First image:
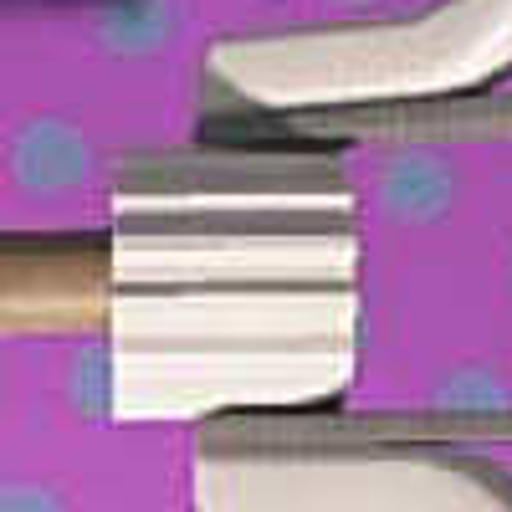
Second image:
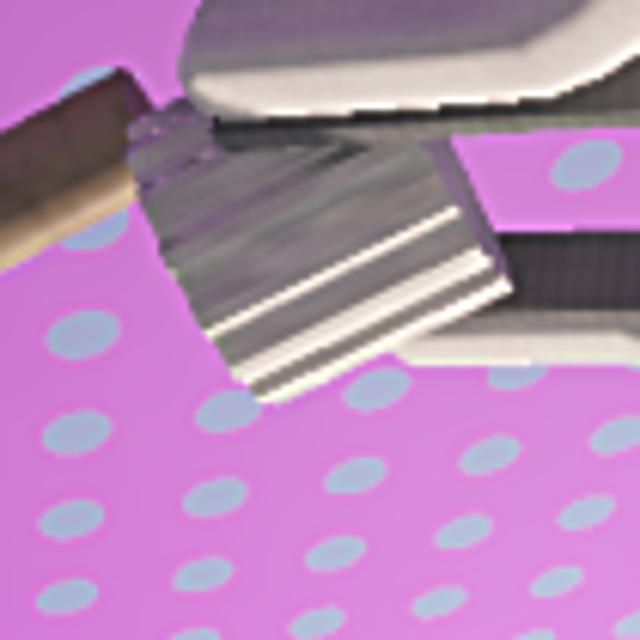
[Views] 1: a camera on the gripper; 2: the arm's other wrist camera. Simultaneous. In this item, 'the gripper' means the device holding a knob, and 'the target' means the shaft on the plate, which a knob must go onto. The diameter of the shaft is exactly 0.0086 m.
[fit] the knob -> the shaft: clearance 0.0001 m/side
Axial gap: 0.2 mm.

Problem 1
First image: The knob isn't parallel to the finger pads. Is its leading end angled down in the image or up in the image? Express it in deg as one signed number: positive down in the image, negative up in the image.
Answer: 1

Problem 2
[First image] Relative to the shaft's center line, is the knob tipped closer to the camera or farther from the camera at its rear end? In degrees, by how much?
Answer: 0°

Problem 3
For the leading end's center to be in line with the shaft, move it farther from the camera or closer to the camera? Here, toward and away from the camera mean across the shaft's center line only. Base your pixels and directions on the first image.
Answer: Farther

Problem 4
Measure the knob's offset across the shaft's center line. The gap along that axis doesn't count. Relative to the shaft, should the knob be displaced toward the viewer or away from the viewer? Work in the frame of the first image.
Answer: Away from the viewer

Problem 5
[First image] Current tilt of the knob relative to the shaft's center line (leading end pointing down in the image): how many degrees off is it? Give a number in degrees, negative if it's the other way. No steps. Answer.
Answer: 1
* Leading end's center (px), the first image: (114, 283)
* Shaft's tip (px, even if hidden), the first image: (112, 281)
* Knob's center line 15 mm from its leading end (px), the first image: (312, 281)
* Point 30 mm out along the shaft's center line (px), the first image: (473, 283)
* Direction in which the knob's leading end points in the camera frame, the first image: [-1.00, 0.01, 0.01]
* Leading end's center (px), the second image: (204, 262)
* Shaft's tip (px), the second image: (150, 123)
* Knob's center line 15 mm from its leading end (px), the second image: (411, 158)
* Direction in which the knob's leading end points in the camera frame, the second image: [-0.87, 0.42, 0.26]
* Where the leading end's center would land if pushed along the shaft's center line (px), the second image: (200, 264)
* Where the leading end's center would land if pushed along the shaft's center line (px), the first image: (110, 283)
